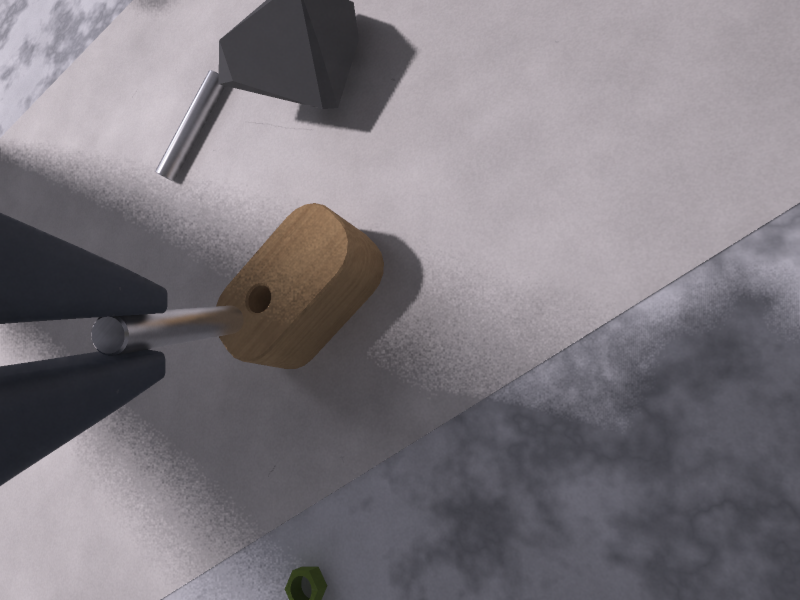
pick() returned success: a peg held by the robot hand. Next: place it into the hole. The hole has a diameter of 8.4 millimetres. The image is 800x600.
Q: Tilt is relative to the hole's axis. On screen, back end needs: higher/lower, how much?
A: Higher, 10°
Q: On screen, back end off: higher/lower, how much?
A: Lower, 10°
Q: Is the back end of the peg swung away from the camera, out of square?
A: No
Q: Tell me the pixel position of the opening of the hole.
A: (258, 298)
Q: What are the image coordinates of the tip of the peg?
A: (231, 319)
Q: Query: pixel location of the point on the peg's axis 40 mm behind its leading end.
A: (132, 332)
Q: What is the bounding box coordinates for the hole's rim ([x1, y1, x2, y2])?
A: [246, 284, 269, 312]
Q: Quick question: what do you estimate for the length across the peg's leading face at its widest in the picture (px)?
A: 25 px
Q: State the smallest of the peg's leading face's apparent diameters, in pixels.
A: 23 px
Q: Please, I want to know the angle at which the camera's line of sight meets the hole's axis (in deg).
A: 43°
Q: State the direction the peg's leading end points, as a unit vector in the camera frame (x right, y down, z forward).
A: [0.16, -0.02, 0.99]
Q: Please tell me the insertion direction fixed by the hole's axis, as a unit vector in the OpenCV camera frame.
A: [0.42, 0.22, 0.88]
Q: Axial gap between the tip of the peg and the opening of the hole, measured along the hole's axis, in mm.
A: 9.2 mm
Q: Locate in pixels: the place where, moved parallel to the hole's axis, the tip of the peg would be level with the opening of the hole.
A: (253, 325)
